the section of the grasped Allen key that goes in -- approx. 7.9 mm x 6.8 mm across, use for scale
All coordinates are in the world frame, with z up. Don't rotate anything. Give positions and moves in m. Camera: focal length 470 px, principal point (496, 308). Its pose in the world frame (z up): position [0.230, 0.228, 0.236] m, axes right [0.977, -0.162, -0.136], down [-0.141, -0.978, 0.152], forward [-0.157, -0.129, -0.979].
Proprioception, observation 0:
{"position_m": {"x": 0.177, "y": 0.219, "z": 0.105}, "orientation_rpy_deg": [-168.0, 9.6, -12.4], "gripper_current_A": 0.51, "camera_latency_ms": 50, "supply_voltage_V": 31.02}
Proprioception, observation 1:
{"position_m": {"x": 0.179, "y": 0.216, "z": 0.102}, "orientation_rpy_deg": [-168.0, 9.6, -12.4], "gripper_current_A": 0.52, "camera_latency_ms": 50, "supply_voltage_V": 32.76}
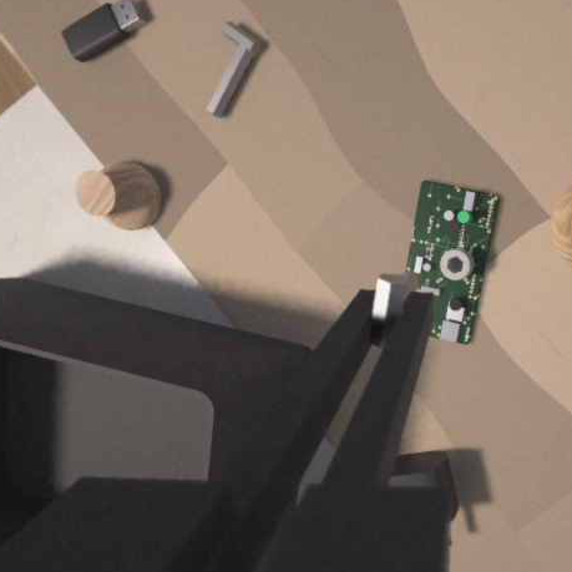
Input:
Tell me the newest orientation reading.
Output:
[-168.0, 9.6, -12.4]

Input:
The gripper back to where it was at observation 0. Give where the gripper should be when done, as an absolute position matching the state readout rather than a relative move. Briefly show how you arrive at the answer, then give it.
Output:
Now at {"x": 0.179, "y": 0.216, "z": 0.102}
Move by {"x": -0.002, "y": 0.003, "z": 0.003}
x: 0.179 - 0.002 = 0.177
y: 0.216 + 0.003 = 0.219
z: 0.102 + 0.003 = 0.105
Answer: {"x": 0.177, "y": 0.219, "z": 0.105}

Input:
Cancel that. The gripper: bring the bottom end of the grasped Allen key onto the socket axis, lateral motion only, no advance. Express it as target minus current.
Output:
{"x": 0.000, "y": 0.001, "z": 0.000}

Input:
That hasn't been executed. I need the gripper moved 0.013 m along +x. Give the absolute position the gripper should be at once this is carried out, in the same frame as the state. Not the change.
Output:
{"x": 0.192, "y": 0.216, "z": 0.102}
